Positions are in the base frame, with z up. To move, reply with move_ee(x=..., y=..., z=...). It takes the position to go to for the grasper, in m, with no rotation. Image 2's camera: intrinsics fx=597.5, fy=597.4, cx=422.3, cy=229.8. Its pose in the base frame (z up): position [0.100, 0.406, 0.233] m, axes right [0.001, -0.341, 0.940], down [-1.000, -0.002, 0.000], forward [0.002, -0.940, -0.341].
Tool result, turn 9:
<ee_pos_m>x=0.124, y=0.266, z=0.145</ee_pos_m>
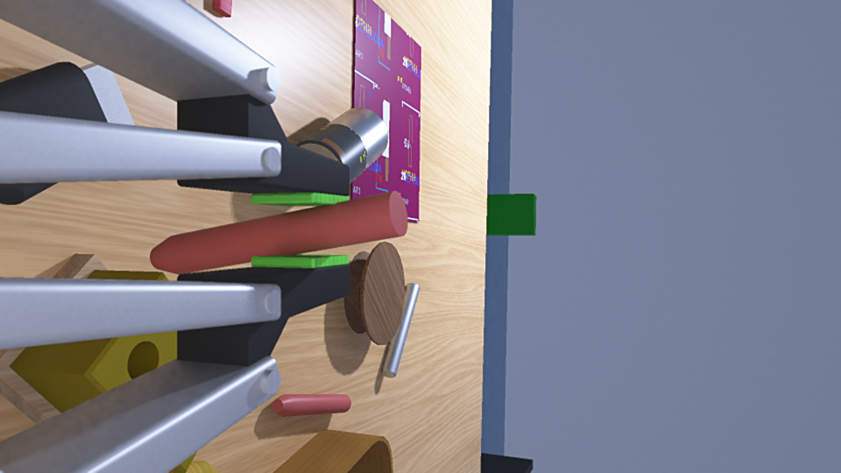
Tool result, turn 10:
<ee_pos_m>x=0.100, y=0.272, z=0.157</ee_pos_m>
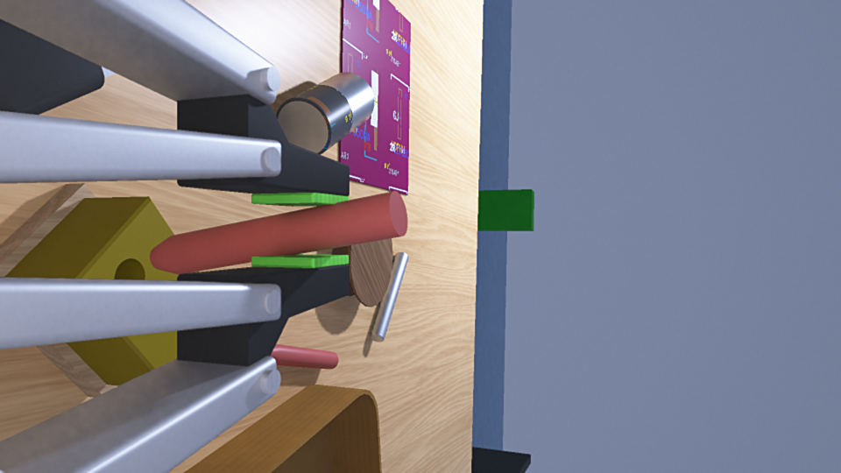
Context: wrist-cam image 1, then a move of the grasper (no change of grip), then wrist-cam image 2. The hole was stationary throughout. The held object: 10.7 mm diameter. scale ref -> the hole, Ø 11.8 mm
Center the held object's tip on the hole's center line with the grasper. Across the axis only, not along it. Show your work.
Now at x=0.100, y=0.272, z=0.157
Move by x=-0.007, y=-0.013, z=0.000
x: 0.100 - 0.007 = 0.093
y: 0.272 - 0.013 = 0.259
z: 0.157 + 0.000 = 0.157
Final answer: move_ee(x=0.093, y=0.259, z=0.157)
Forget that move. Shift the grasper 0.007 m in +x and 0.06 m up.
move_ee(x=0.107, y=0.272, z=0.217)
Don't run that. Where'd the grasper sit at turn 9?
x=0.124, y=0.266, z=0.145
